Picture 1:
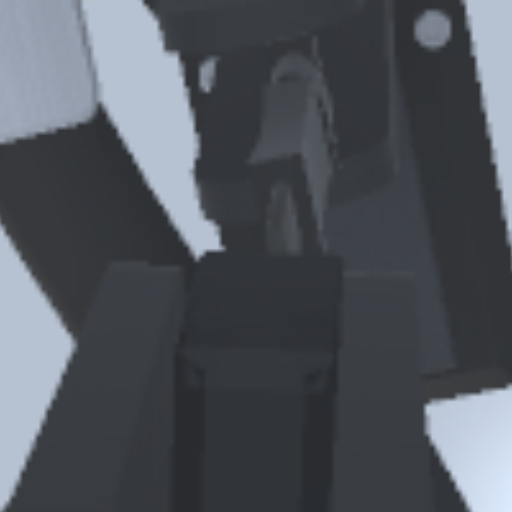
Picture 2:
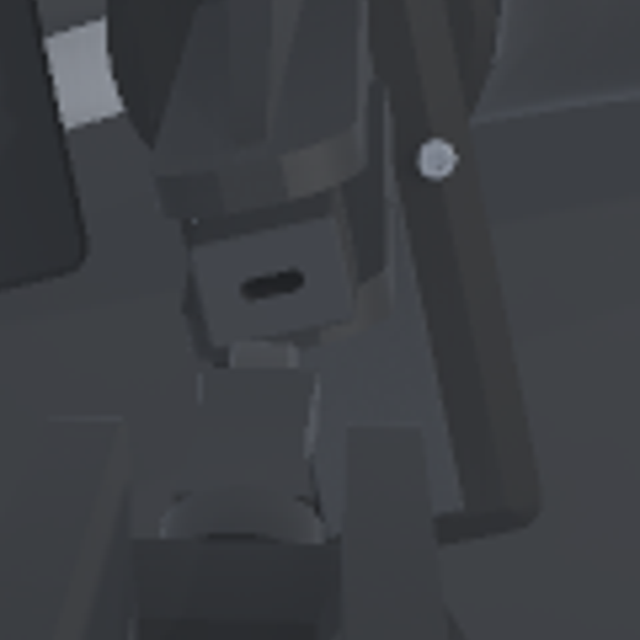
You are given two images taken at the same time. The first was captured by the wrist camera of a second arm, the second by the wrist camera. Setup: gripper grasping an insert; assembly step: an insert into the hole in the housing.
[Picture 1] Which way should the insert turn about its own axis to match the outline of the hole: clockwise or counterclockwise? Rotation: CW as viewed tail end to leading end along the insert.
counterclockwise

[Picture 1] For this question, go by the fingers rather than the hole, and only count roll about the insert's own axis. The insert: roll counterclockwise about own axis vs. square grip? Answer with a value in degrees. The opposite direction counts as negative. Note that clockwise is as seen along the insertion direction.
0

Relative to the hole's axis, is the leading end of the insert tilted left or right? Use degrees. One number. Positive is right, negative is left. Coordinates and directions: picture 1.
0

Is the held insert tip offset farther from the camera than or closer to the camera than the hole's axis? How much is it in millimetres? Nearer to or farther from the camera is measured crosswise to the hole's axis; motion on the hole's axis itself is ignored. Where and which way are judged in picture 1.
0 mm
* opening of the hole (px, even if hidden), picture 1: [269, 349]
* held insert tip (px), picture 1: [279, 258]
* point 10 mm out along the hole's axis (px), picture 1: [274, 309]
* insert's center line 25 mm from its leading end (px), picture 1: [290, 184]
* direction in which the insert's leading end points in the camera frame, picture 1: [-0.07, 0.34, -0.94]
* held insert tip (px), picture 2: [263, 350]
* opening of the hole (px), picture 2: [271, 285]
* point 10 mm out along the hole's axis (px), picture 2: [268, 311]
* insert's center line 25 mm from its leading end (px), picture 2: [253, 434]
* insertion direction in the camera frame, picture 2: [0.07, -0.35, 0.94]
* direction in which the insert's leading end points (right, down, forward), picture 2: [0.07, -0.35, 0.94]
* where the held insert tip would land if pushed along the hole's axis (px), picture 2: [272, 284]
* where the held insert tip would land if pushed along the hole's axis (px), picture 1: [267, 349]
